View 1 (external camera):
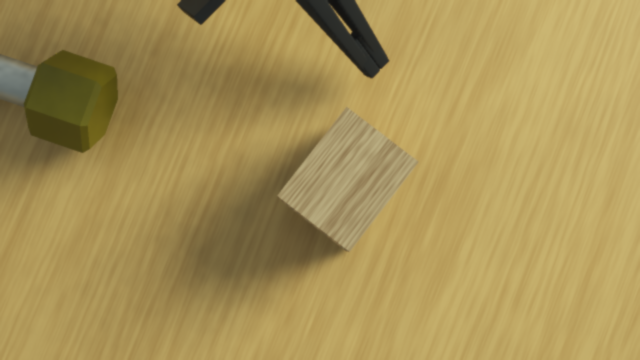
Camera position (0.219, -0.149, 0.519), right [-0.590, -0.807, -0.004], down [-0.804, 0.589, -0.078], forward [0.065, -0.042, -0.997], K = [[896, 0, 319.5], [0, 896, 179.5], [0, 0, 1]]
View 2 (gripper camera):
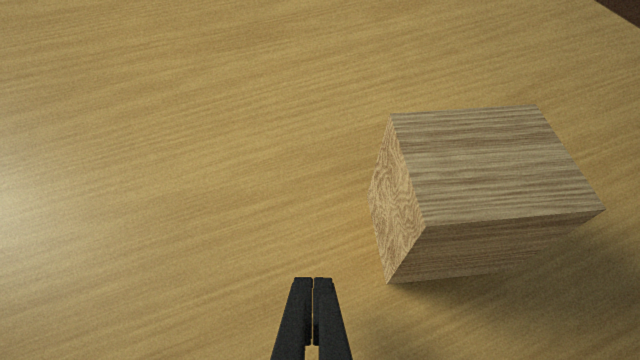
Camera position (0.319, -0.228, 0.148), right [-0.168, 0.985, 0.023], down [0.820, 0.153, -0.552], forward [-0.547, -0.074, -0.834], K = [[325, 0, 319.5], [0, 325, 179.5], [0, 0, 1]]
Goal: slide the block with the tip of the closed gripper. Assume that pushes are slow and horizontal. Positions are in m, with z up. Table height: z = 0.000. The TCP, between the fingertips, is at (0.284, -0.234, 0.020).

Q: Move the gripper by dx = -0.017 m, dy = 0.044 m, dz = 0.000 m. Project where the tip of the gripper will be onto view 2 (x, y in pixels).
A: (427, 263)

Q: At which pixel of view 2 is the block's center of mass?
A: (455, 200)

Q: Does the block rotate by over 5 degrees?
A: Yes.
